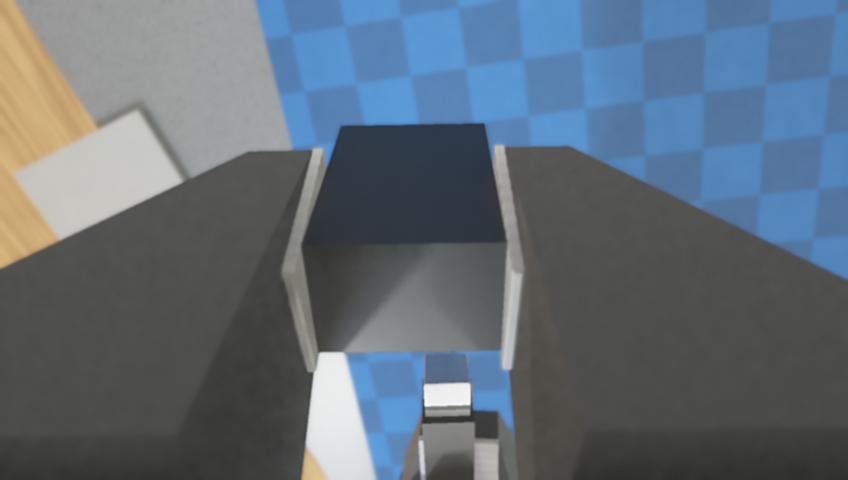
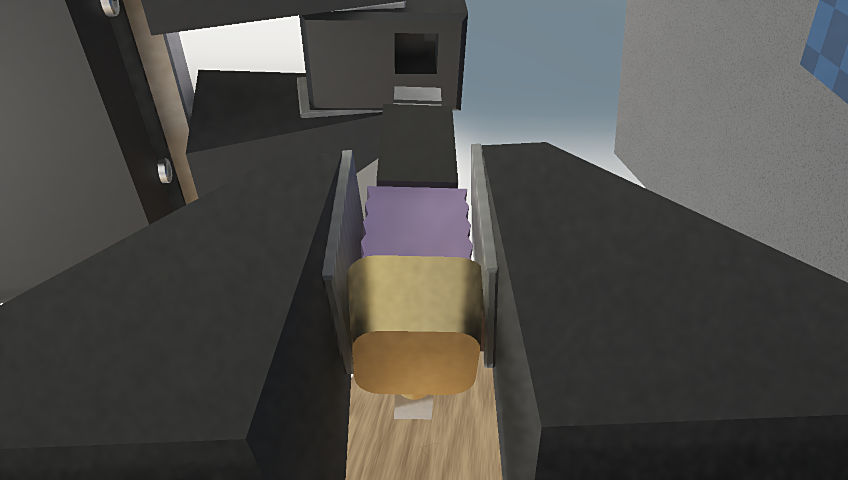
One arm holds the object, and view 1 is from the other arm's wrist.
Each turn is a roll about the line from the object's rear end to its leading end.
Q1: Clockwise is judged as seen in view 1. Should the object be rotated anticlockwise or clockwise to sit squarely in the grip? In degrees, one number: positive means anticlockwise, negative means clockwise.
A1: -5.4
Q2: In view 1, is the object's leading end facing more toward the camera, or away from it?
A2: toward
